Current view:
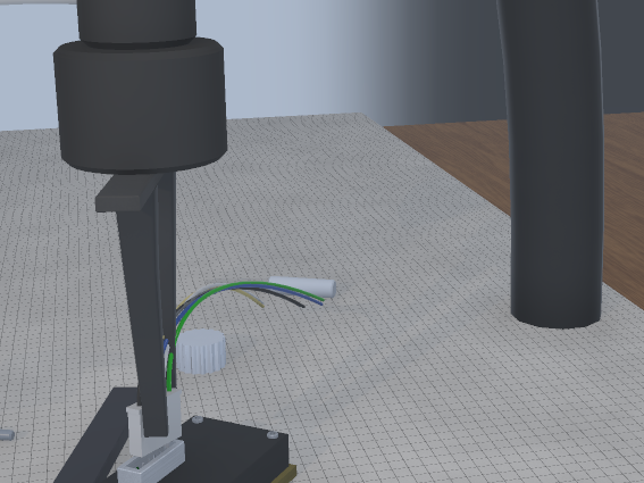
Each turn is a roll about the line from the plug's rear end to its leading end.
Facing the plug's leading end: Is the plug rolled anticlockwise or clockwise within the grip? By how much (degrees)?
anticlockwise, 30 deg

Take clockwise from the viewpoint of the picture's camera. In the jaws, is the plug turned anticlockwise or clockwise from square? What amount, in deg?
clockwise, 30 deg

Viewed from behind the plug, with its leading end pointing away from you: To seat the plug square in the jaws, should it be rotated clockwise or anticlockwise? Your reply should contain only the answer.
anticlockwise
